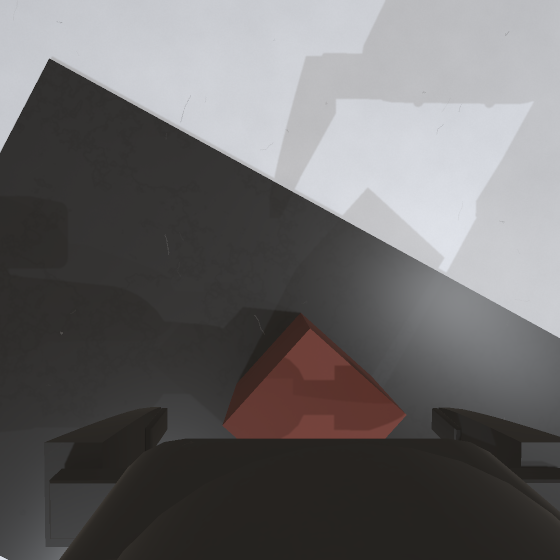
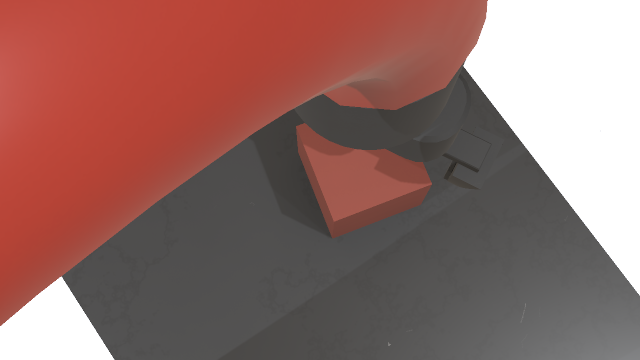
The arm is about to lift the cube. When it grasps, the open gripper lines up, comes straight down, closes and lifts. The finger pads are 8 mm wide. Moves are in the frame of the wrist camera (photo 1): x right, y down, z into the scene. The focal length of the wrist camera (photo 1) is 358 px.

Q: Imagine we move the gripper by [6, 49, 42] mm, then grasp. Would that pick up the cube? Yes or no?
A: No
